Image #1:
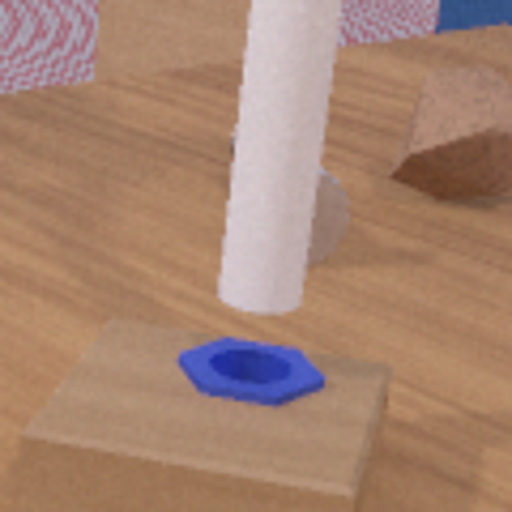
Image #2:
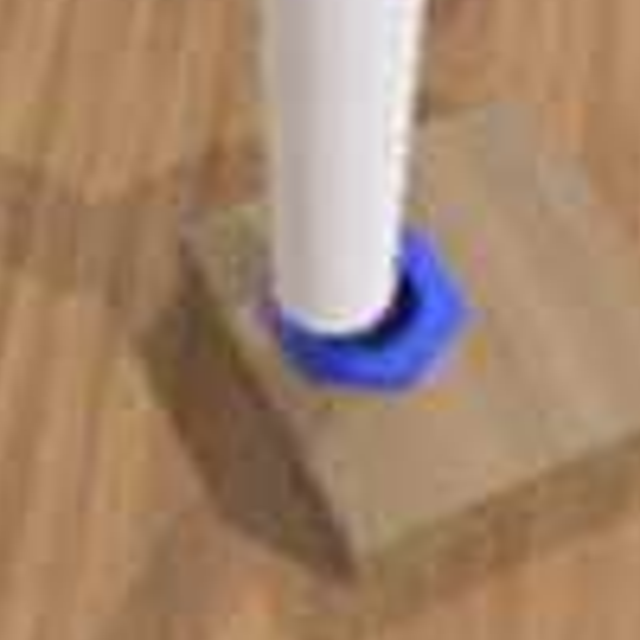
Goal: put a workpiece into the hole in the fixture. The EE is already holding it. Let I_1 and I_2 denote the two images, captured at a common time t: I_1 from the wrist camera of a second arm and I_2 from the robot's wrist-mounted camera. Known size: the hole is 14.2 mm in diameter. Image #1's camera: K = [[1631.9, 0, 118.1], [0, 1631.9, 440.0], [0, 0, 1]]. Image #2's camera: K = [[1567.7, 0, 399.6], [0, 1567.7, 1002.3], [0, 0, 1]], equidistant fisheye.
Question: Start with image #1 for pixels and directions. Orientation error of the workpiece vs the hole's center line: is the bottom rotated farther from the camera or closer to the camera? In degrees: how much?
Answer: 2 degrees farther
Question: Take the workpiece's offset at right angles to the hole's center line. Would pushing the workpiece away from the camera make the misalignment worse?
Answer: Yes
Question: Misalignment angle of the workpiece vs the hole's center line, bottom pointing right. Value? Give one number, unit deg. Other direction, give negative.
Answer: 0
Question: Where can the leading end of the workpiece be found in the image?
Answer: [259, 296]
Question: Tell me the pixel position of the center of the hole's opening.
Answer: [251, 366]
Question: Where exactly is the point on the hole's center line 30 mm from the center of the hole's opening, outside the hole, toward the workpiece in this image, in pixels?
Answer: [271, 195]
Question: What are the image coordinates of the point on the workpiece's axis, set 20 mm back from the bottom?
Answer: [273, 184]
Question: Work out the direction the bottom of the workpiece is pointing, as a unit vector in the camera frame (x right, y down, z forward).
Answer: [-0.07, 0.88, 0.47]
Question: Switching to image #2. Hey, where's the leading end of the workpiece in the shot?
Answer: [333, 282]
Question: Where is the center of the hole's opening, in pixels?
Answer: [365, 301]
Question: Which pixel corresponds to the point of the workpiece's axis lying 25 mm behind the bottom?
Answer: [335, 173]
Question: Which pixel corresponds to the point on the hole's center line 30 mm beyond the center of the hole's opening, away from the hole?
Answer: [365, 185]
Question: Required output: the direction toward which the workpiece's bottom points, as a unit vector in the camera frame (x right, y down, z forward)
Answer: [-0.05, 0.03, 1.00]
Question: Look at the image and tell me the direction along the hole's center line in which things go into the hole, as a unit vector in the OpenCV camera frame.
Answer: [-0.02, 0.00, 1.00]
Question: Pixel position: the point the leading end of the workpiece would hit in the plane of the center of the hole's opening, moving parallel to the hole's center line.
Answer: [335, 320]
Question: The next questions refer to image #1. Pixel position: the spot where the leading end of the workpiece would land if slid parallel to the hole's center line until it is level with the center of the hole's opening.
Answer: [252, 355]
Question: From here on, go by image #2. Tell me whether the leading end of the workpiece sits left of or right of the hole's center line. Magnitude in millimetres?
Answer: 3.9 mm left
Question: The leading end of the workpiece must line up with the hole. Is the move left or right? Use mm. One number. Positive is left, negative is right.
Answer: -3.9
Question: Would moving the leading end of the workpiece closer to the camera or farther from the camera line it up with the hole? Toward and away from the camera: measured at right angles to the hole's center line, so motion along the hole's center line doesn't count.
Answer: Farther
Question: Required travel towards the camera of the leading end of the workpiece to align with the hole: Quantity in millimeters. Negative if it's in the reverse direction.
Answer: -2.5
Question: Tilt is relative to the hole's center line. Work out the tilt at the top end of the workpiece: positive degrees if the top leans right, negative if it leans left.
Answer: +2°
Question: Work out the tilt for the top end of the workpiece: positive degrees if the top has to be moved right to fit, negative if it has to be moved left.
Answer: -2°
